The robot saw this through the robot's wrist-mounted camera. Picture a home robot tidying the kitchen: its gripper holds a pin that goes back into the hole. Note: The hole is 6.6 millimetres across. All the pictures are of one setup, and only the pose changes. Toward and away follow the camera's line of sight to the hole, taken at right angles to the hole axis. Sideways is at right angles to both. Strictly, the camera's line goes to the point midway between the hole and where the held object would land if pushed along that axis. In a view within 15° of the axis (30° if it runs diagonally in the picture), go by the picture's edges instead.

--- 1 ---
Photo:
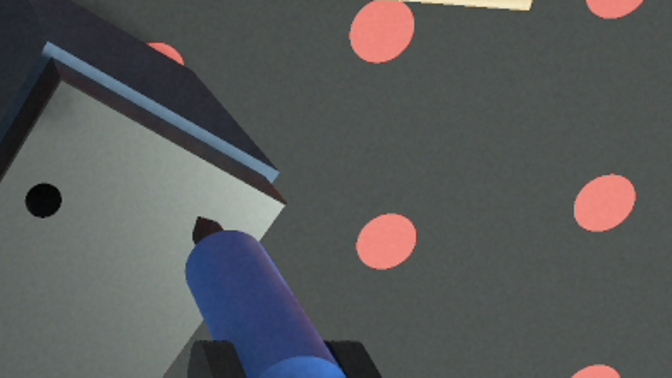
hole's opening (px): (43, 200)

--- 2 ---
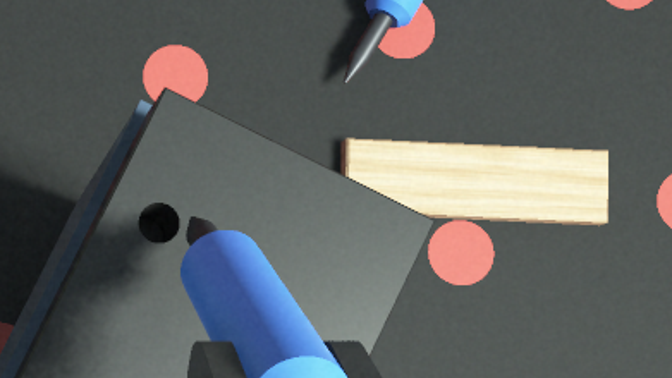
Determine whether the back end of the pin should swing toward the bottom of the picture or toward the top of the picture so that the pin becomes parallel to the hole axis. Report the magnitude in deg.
31° up
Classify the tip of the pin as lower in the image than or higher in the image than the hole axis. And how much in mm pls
0.0 mm
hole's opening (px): (159, 223)

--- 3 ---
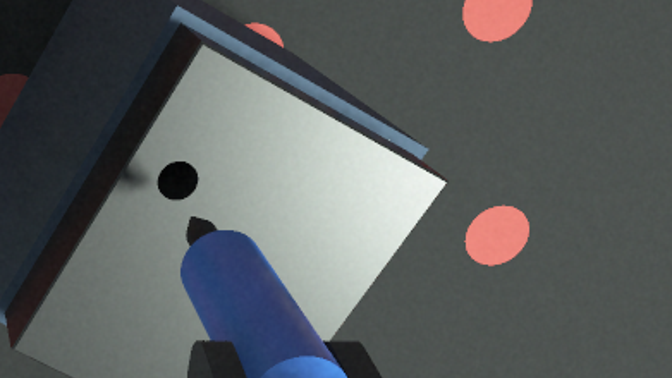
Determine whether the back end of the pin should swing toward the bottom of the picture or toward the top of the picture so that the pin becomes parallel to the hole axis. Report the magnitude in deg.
1° up
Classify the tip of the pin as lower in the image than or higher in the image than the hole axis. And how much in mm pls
3.1 mm lower
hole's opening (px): (177, 180)

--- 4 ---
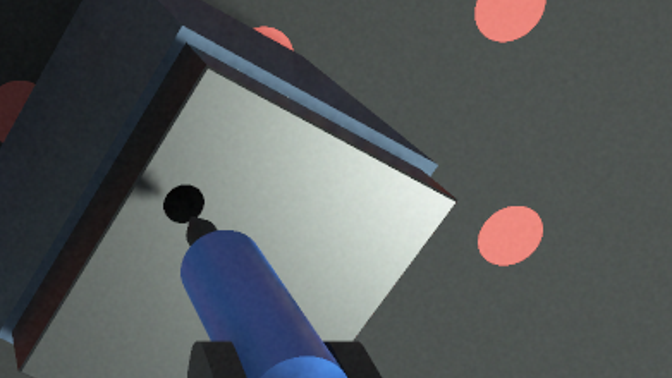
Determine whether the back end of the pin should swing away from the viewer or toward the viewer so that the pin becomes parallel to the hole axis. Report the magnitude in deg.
0°
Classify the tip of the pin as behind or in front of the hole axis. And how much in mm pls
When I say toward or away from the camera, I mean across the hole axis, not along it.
0.0 mm
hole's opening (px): (183, 204)

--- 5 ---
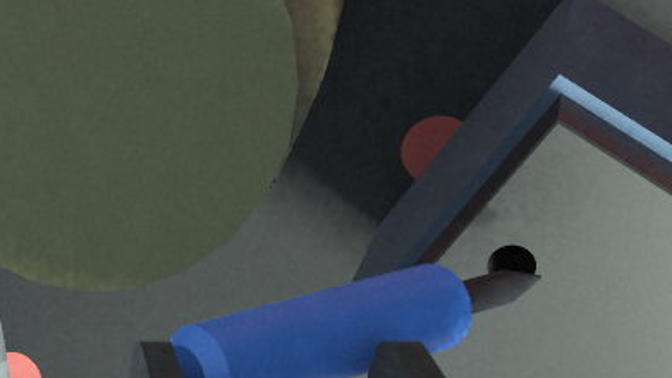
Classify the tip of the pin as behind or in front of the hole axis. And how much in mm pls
3.0 mm in front
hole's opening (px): (511, 266)

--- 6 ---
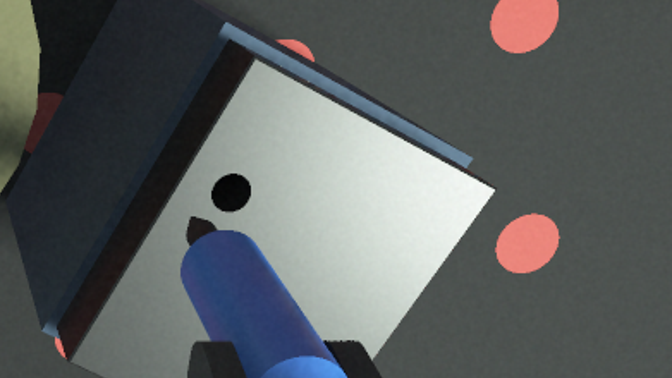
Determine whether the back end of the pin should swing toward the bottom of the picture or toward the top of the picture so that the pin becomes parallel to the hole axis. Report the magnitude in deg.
2° up
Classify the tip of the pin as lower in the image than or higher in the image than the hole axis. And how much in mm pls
0.5 mm lower
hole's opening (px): (231, 193)

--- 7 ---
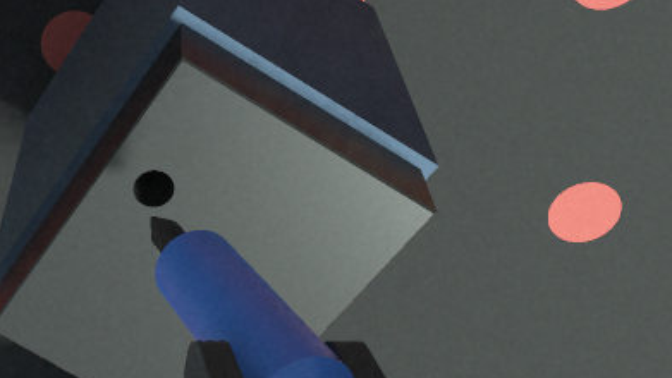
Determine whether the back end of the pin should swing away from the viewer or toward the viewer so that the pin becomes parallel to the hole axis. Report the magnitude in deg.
6° away
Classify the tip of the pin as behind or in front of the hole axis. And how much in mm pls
0.0 mm
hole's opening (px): (153, 188)

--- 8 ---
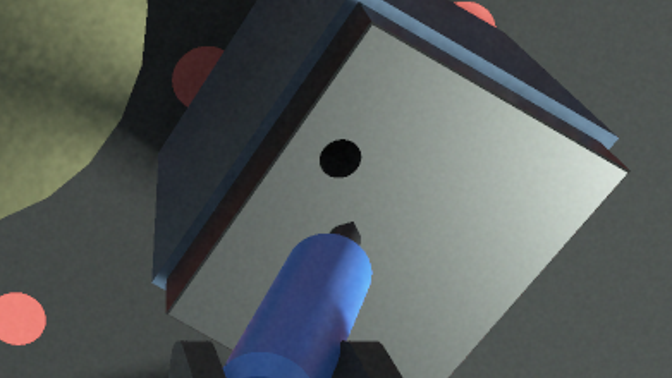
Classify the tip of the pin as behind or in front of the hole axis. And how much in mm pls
3.8 mm behind
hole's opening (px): (340, 158)
